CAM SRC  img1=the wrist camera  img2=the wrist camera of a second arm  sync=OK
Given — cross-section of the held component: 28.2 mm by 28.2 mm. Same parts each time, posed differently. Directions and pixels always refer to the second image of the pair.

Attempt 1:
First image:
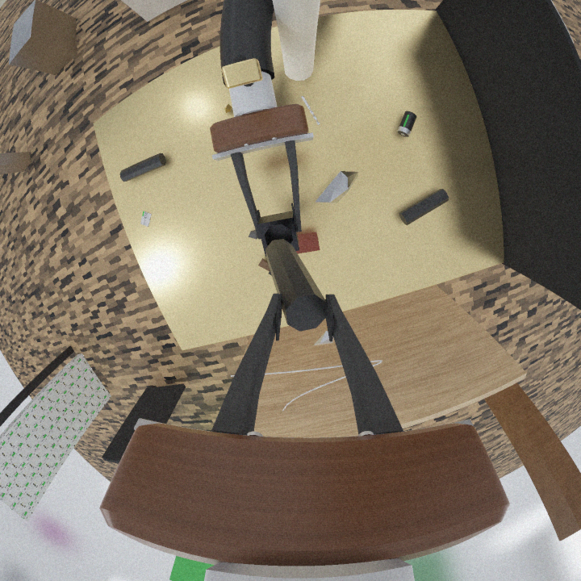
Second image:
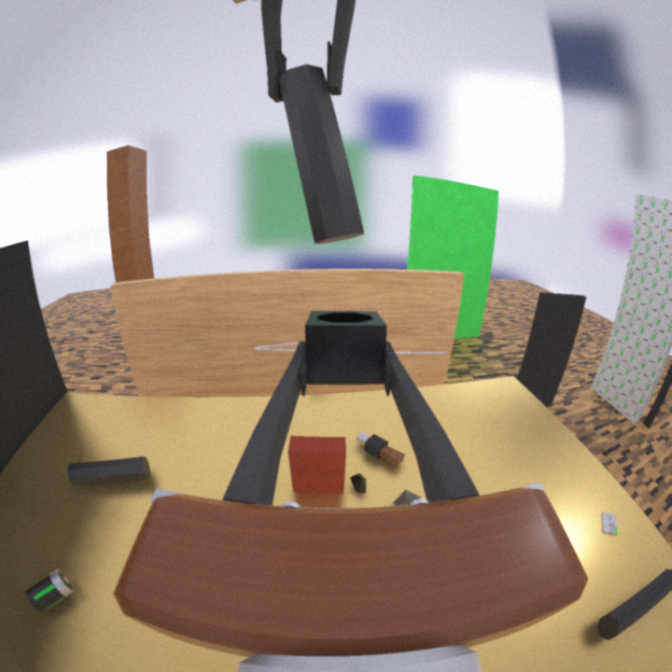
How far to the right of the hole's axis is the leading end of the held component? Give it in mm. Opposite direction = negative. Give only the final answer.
-3
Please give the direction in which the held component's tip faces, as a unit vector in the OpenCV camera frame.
[0.21, 0.95, 0.23]

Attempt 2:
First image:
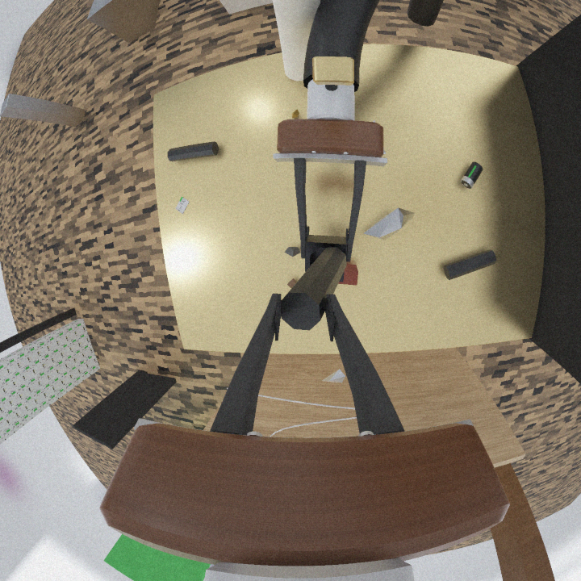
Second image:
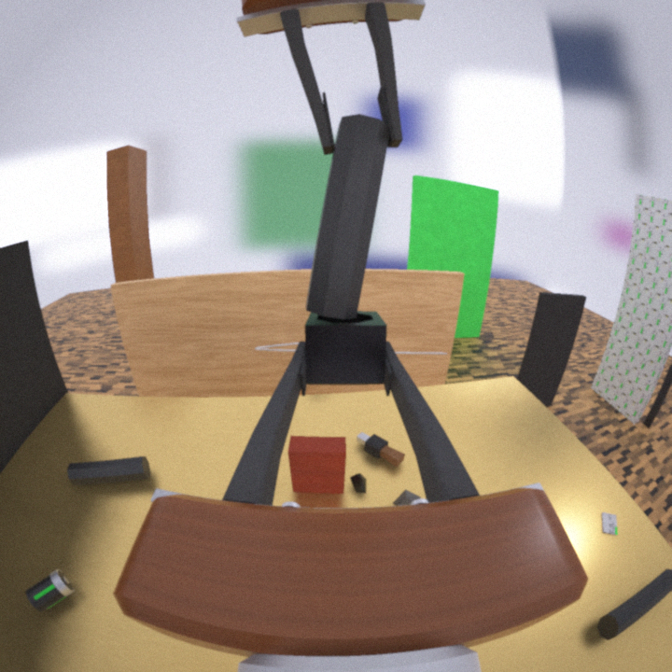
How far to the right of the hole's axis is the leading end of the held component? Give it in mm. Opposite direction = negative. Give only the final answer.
-8
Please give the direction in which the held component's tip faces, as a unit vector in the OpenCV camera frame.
[-0.17, 0.95, 0.24]

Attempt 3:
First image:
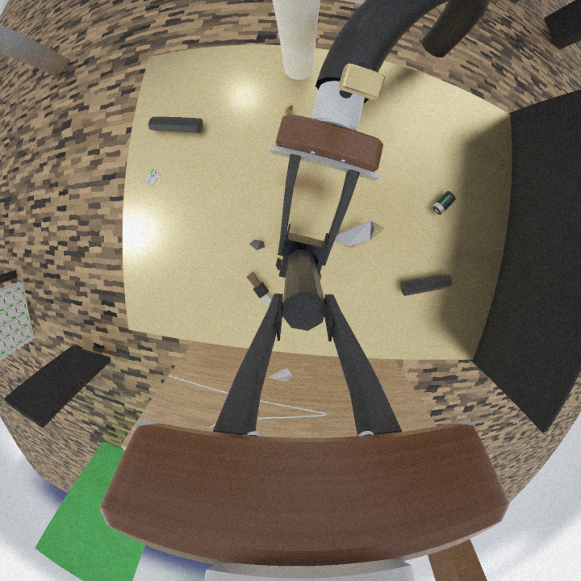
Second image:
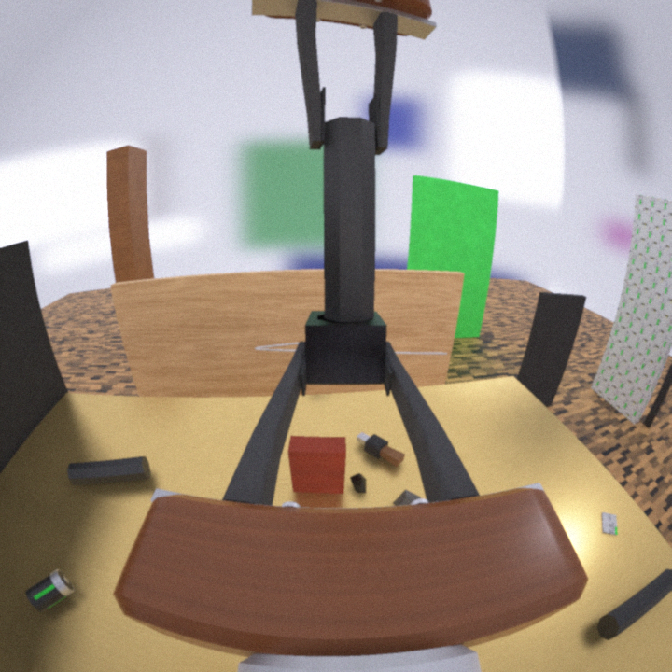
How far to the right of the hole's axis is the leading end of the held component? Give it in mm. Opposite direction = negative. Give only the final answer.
2
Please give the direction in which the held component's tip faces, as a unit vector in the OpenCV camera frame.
[0.00, 0.95, 0.30]
